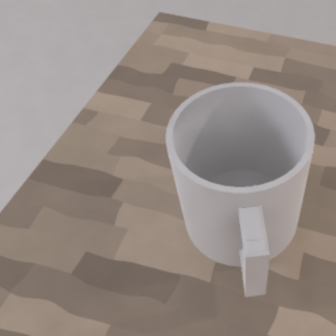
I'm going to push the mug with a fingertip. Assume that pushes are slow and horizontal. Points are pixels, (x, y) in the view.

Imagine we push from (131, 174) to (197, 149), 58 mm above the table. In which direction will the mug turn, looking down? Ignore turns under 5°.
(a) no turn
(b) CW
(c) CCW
b
